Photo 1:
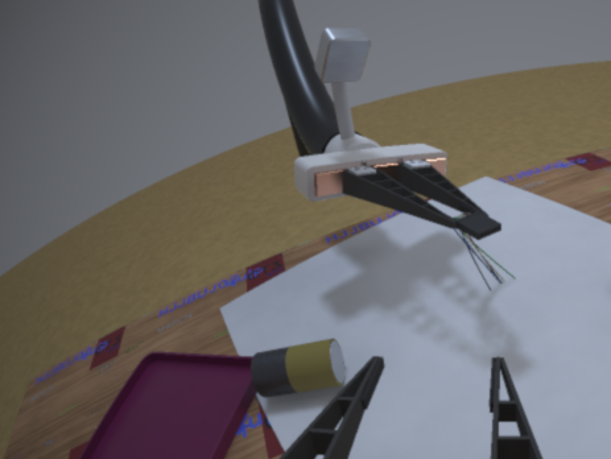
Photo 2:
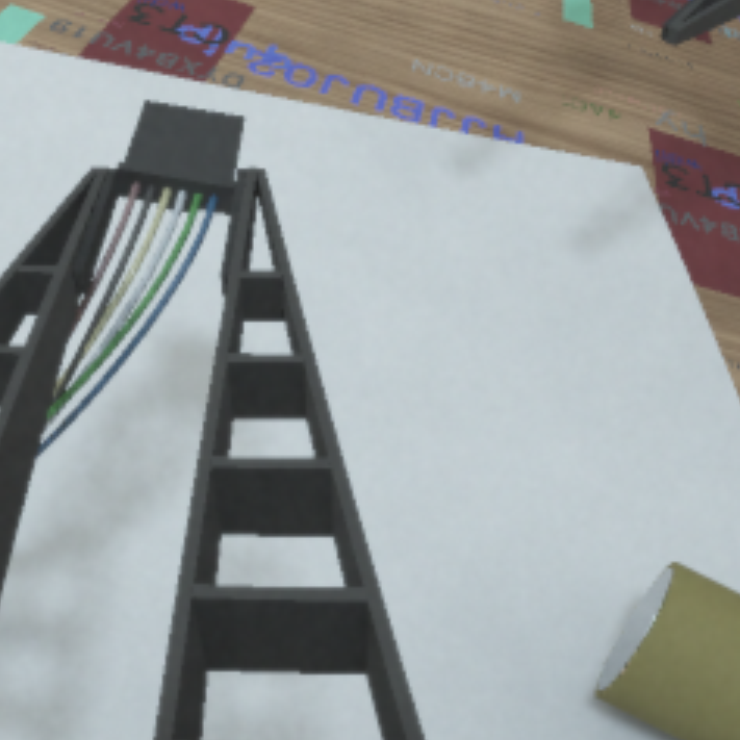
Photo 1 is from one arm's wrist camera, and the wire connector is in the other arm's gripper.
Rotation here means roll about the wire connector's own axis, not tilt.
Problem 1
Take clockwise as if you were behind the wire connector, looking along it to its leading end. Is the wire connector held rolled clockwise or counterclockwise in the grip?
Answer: Clockwise
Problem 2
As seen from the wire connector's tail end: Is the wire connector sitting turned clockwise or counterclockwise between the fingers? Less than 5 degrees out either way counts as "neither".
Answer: Clockwise
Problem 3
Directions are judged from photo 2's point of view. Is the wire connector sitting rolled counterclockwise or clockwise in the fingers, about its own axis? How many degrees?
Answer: Clockwise, 11 degrees
